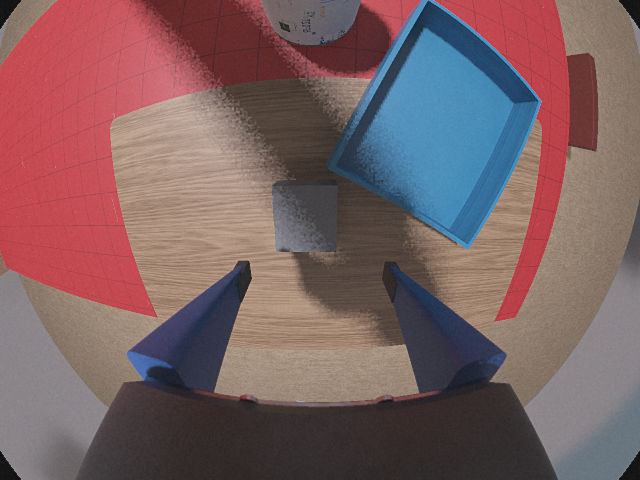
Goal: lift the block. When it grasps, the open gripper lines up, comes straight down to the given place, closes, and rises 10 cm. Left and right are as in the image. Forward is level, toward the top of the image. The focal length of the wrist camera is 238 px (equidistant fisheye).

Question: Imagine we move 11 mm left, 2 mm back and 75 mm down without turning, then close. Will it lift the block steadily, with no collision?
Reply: Yes

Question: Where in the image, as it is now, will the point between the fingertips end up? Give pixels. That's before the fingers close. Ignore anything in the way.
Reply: [304, 229]

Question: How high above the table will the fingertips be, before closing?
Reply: 10 mm

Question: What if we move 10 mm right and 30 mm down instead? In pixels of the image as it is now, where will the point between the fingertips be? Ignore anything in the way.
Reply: [331, 249]

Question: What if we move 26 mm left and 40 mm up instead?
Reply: [258, 316]

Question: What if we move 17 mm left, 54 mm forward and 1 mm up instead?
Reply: [283, 177]

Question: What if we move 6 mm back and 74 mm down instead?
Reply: [317, 234]
